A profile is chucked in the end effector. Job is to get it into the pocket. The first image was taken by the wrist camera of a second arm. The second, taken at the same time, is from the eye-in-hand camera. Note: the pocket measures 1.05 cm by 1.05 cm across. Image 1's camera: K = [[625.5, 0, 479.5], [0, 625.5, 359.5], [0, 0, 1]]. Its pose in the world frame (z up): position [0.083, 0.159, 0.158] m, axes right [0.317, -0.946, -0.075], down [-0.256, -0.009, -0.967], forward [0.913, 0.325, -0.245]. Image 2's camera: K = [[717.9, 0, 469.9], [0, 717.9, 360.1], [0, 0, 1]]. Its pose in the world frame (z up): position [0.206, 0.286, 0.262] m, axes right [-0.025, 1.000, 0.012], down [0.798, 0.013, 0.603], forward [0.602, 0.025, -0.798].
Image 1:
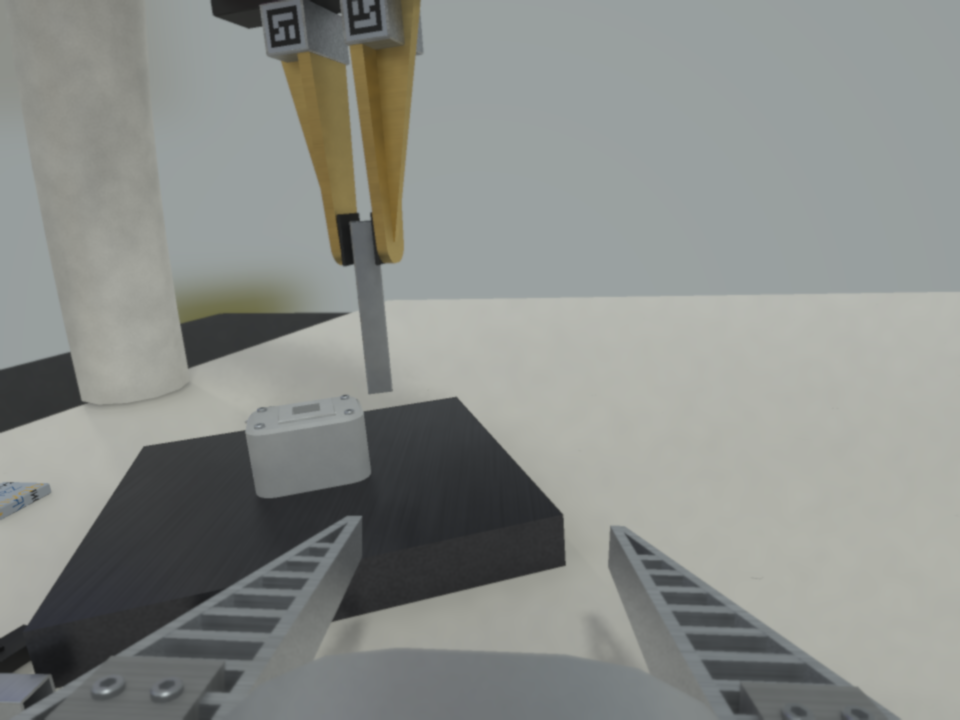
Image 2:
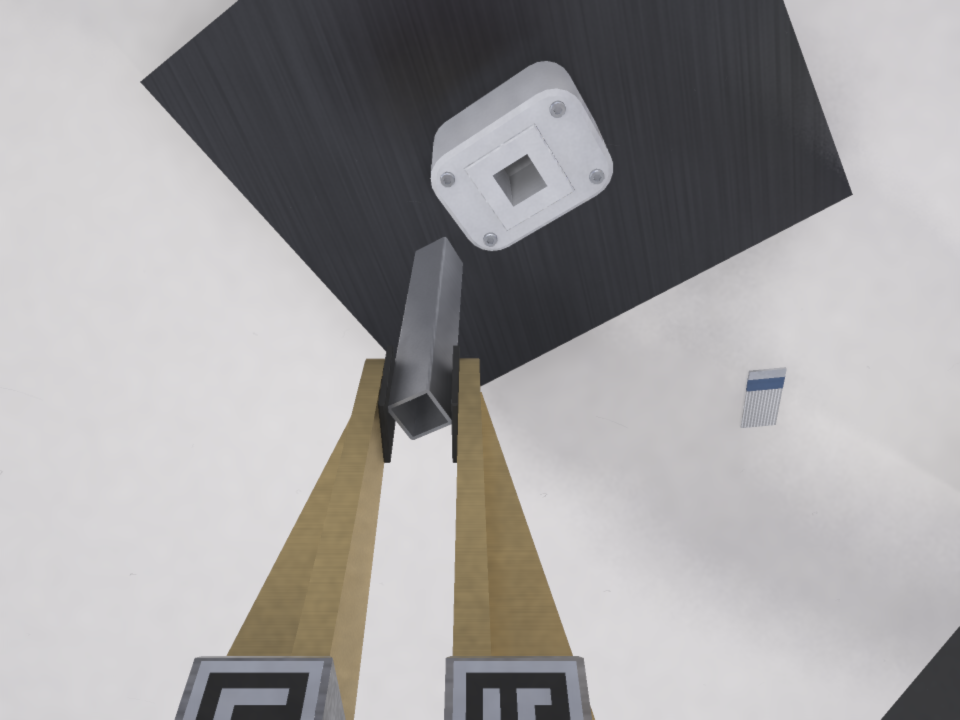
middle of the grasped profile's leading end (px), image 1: (379, 389)
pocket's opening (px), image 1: (306, 408)
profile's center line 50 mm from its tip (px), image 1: (367, 268)
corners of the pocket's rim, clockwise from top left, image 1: (292, 407), (319, 402), (320, 410), (292, 414)
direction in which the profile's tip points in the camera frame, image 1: [0.05, 0.96, 0.28]
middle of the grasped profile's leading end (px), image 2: (439, 258)
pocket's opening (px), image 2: (520, 180)
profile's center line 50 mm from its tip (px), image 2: (426, 363)
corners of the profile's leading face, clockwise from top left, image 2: (414, 251), (445, 235), (463, 264), (433, 279)
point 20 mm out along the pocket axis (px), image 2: (525, 214)
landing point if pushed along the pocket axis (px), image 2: (439, 255)
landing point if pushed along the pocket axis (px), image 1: (380, 392)
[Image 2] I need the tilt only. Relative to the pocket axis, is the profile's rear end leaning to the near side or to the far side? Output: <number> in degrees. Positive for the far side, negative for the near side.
-2
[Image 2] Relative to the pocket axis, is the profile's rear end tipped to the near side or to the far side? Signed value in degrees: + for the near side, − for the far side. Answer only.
+2
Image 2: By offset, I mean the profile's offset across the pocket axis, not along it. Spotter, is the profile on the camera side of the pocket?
No
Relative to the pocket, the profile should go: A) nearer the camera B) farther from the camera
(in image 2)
A
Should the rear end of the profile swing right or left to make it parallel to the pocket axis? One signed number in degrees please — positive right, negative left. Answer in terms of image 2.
+2
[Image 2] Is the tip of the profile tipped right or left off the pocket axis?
right
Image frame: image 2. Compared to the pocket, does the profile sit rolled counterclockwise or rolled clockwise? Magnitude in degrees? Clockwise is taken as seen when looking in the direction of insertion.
clockwise, 4°
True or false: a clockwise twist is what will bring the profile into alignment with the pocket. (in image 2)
False
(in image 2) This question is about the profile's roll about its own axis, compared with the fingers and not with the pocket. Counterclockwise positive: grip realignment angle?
-29°
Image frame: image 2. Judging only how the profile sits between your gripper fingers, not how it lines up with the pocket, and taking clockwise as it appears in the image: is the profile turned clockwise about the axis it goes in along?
No
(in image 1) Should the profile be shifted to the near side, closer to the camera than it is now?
Yes
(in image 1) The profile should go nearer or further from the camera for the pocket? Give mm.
Nearer, 7.5 mm.
